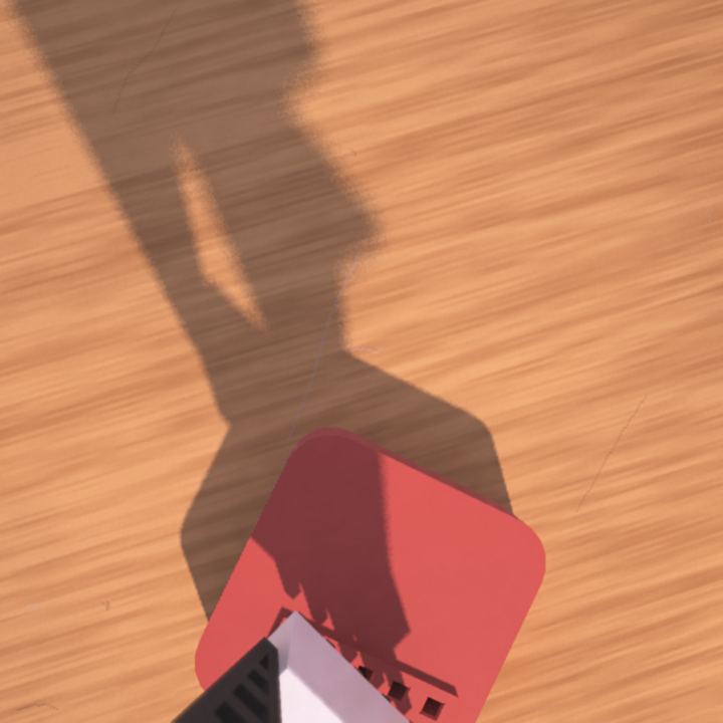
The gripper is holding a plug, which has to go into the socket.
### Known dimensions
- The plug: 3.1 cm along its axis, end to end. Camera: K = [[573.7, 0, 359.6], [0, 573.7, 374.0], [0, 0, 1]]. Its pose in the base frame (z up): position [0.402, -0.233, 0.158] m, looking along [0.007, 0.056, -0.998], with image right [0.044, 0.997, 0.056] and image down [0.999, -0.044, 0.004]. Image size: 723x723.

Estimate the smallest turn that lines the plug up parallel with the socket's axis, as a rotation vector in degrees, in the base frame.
[0, 0, 0]
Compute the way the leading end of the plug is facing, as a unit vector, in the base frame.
[0.00, 0.01, -1.00]
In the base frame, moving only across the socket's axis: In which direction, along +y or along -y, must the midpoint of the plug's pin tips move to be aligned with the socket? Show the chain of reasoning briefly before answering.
Move right ≈ 1.7 mm, along [-0.06, 1.00, 0.00]
Move farther from the camera ≈ 1.9 mm, along [1.00, 0.06, 0.00]
y: 1.7 × 1.0 + 1.9 × 0.06 = 1.8 mm
So: +y
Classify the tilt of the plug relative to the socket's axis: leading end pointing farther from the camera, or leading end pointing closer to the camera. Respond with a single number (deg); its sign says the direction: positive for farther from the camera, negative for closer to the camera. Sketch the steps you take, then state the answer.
If it were straight, the plug would be seen about 28° from end-on
It's seen about 28° from end-on
Its tail end leans 28 - 28 = 0°
So: 0
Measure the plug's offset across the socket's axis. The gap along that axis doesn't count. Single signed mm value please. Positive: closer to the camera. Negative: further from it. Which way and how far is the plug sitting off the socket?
1.9
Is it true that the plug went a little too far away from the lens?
No
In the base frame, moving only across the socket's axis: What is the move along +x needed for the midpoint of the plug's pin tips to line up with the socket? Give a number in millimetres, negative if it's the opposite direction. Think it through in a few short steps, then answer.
Move right ≈ 1.7 mm, along [-0.06, 1.00, 0.00]
Move farther from the camera ≈ 1.9 mm, along [1.00, 0.06, 0.00]
x: 1.7 × -0.06 + 1.9 × 1.0 = 1.8 mm
So: 1.8
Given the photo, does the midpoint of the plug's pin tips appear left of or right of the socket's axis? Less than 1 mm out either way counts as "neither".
Left
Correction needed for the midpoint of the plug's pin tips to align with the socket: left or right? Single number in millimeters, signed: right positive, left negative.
1.7
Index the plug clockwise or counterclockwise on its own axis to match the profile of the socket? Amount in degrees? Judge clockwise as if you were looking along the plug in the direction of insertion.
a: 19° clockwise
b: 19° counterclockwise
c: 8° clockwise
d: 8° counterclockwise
b
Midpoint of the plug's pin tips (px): [354, 673]
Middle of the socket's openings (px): [363, 676]
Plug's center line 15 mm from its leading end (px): [358, 718]
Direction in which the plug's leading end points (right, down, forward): [-0.05, 0.00, 1.00]
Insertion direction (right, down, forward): [-0.06, 0.00, 1.00]
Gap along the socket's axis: 2.2 mm
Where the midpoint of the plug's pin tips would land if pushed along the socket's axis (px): [354, 668]
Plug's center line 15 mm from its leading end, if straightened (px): [358, 718]
